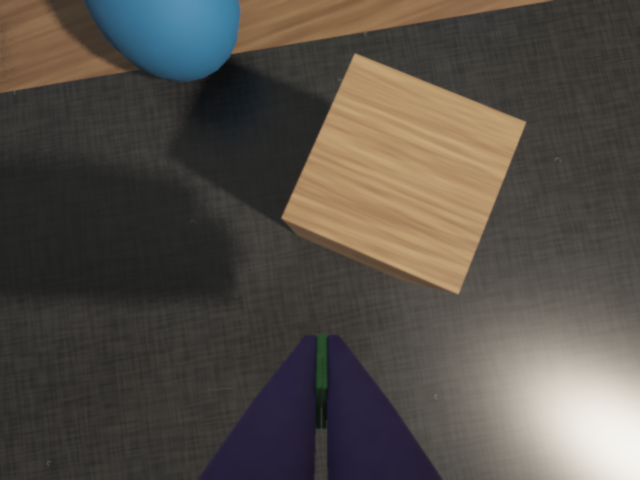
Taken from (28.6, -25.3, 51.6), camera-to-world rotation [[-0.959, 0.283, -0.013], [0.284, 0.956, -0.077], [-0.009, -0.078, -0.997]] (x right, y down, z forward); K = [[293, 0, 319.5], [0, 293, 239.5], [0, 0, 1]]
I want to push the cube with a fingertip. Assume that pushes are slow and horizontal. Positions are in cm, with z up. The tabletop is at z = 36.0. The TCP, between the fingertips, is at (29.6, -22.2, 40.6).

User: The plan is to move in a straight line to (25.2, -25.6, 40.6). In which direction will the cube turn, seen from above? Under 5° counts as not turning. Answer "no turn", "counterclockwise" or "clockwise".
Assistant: counterclockwise

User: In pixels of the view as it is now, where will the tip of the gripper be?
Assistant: (409, 229)

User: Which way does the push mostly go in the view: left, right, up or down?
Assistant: up
